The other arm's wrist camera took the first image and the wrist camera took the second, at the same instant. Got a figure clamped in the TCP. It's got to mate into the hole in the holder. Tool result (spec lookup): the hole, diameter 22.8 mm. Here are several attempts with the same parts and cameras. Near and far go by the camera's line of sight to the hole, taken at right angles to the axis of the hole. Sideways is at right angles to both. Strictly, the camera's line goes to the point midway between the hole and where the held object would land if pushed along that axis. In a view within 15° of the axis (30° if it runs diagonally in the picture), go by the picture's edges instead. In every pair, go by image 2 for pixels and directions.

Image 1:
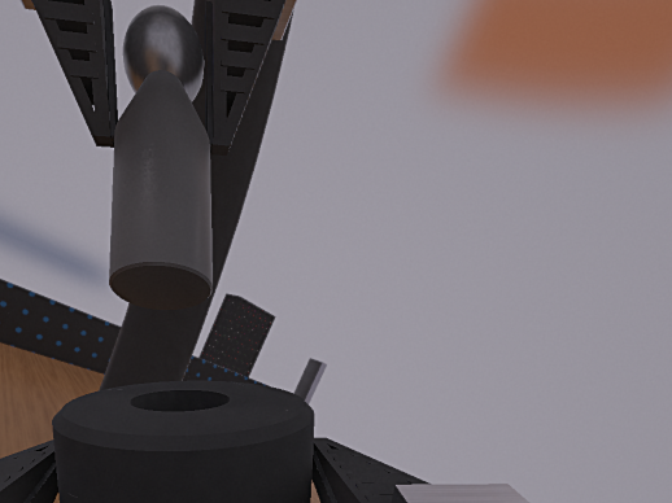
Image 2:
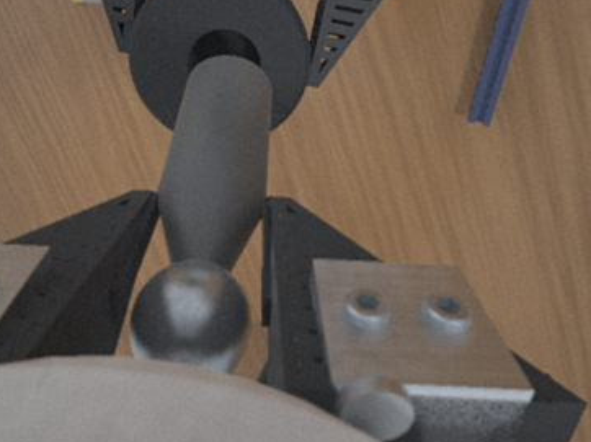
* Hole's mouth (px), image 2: [224, 66]
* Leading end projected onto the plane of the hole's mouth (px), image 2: [235, 66]
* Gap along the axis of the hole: 24 mm

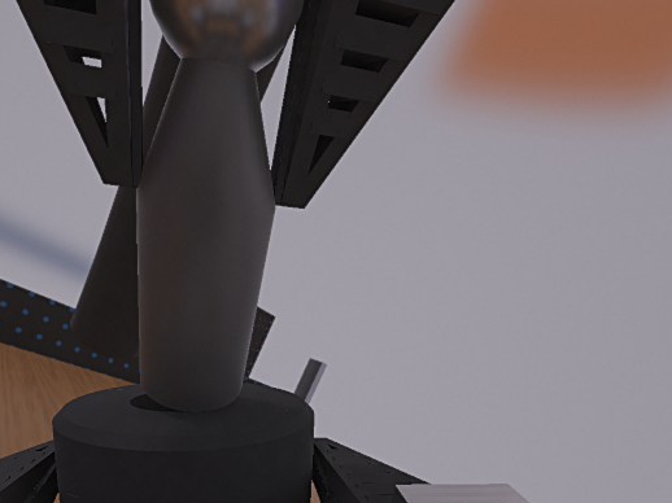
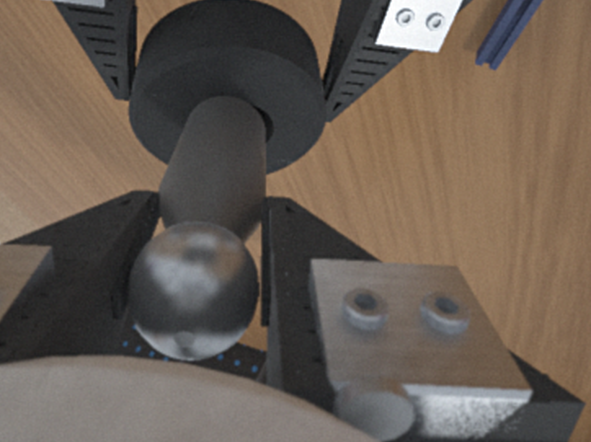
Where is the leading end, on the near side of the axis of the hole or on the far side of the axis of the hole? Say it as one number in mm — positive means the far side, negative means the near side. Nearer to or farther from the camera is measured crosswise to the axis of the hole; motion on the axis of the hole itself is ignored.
-4
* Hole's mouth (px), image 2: [234, 129]
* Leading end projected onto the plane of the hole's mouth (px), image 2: [225, 120]
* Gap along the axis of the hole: 5 mm

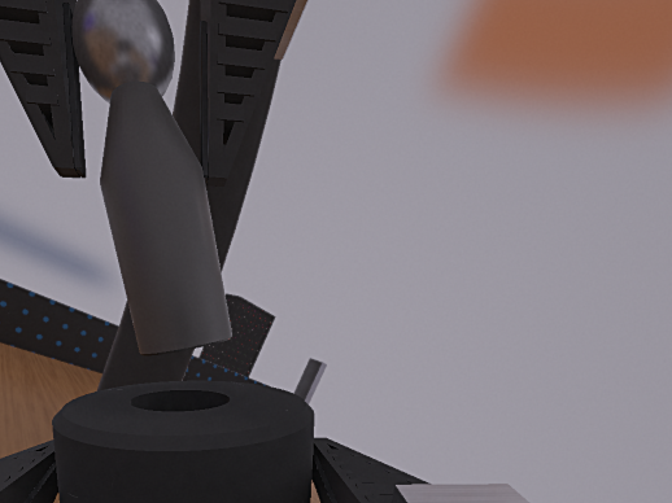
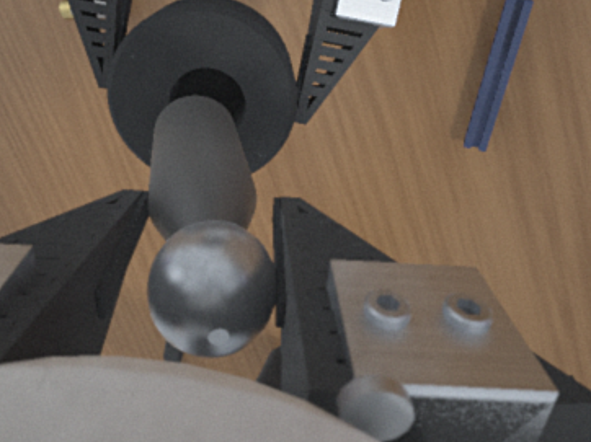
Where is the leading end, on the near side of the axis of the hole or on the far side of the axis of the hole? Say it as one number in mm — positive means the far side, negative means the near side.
4
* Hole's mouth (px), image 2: [207, 105]
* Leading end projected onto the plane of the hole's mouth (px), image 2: [200, 117]
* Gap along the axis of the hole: 12 mm

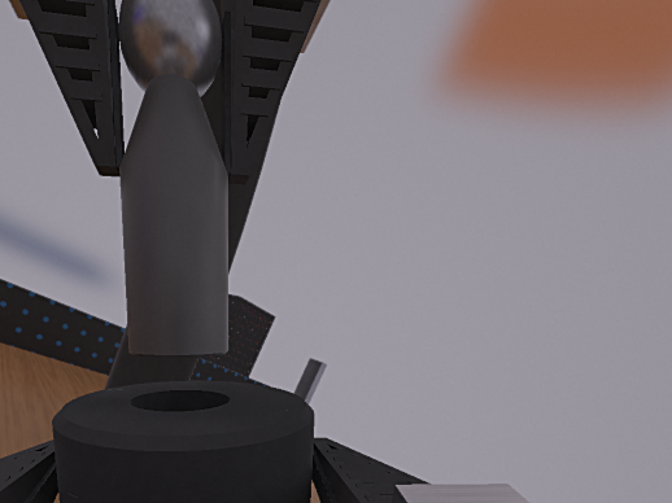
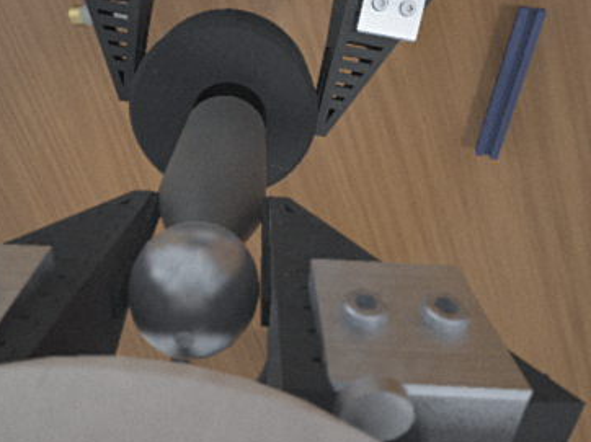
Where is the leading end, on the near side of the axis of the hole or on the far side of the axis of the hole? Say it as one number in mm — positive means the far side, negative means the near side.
0
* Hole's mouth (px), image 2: [228, 119]
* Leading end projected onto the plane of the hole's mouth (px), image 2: [228, 119]
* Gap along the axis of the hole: 11 mm
